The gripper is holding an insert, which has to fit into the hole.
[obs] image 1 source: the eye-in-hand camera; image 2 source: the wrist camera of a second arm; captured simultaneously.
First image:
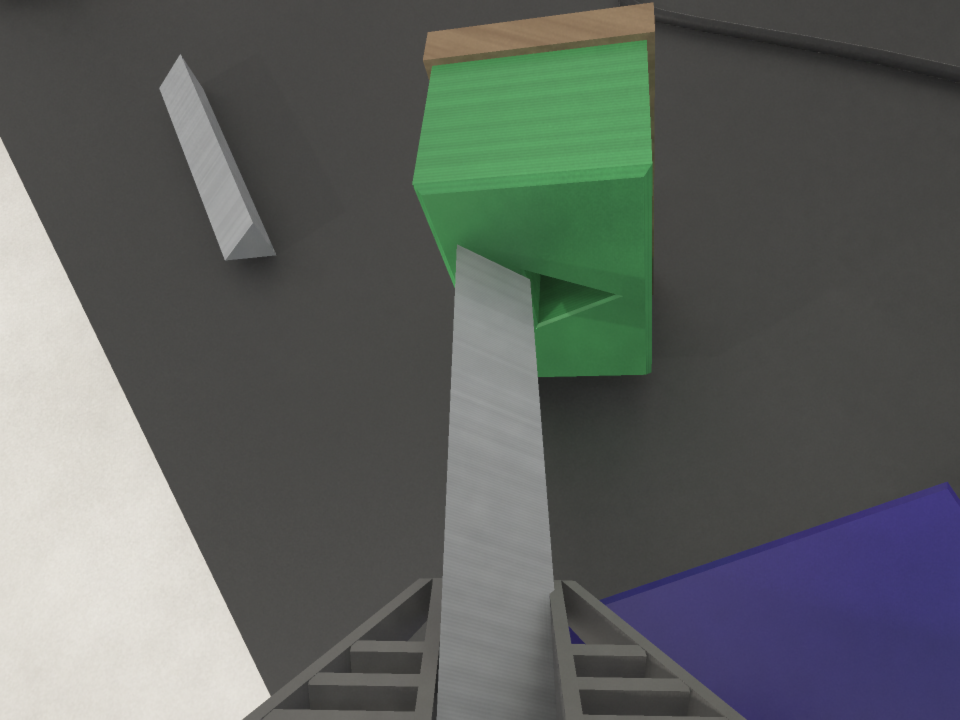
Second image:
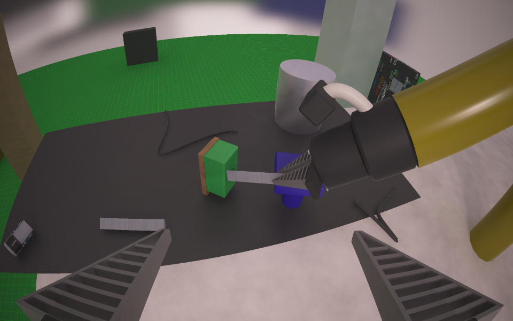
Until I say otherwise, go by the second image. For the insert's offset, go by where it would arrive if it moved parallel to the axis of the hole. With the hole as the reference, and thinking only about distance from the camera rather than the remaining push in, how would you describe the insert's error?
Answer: Closer to the camera than the target

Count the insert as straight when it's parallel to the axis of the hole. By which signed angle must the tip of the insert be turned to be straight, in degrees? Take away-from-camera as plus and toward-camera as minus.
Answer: -7°

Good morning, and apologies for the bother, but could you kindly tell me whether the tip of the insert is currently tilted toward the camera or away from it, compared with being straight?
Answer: Away

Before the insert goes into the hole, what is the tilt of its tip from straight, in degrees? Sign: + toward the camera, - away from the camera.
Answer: -7°

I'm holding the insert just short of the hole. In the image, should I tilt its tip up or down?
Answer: Up

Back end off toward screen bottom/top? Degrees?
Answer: Toward screen top, 16°

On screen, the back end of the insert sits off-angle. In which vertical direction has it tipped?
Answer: Up

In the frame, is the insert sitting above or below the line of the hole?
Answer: Below

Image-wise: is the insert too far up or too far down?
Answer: Too far down

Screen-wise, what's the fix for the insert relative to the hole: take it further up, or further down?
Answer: Take it further up on the screen.

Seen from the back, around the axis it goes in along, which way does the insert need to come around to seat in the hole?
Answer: Counterclockwise

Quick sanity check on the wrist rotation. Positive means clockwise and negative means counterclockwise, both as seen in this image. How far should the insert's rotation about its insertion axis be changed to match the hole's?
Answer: -11°

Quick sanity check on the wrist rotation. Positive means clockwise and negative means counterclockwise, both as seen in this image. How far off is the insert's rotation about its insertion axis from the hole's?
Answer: 11°
